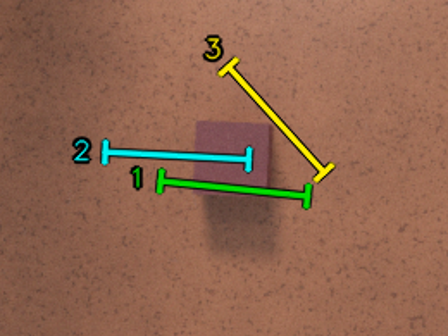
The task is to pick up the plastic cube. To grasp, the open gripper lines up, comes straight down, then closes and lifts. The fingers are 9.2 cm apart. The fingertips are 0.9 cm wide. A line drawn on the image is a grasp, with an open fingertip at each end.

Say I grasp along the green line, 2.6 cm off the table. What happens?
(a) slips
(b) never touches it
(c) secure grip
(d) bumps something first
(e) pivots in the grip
c
